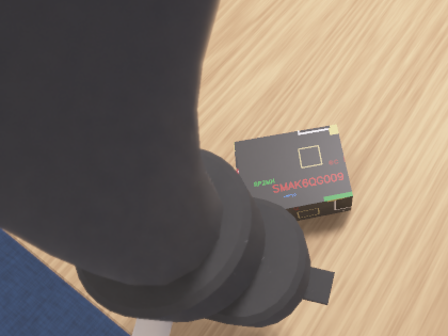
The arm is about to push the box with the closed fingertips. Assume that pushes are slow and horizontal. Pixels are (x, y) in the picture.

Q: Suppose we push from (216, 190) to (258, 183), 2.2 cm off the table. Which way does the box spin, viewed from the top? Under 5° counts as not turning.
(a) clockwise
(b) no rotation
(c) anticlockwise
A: b

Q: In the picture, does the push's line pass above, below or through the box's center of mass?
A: Through it

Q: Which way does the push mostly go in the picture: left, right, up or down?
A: right
